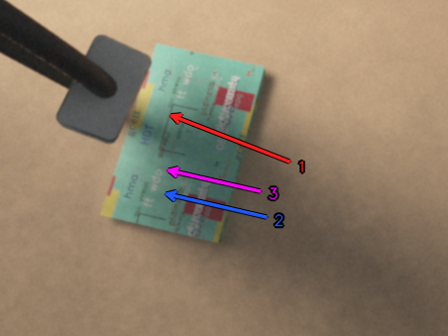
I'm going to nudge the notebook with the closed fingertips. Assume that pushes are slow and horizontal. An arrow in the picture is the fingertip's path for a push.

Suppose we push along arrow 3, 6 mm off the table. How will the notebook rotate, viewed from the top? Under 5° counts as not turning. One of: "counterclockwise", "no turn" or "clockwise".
clockwise
